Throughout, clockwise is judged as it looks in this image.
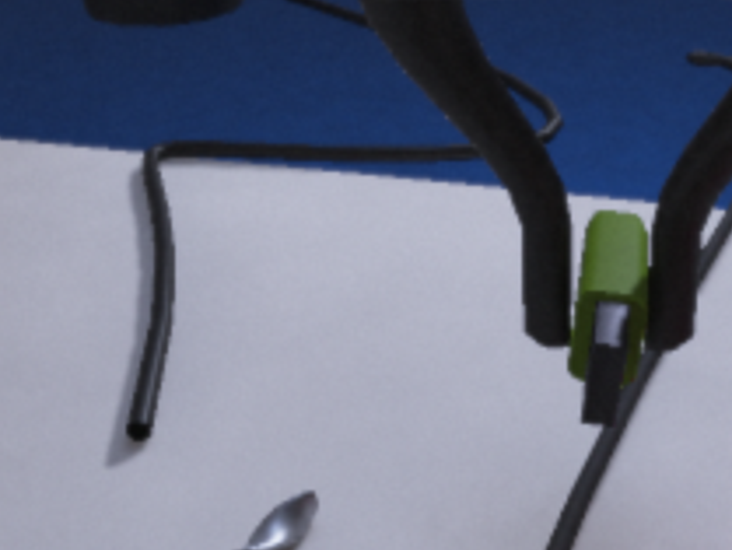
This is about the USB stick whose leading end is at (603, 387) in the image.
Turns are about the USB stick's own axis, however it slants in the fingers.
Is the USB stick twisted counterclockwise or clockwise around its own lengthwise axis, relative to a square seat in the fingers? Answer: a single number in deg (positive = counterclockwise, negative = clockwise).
-7

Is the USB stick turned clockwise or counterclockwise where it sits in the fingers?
Clockwise
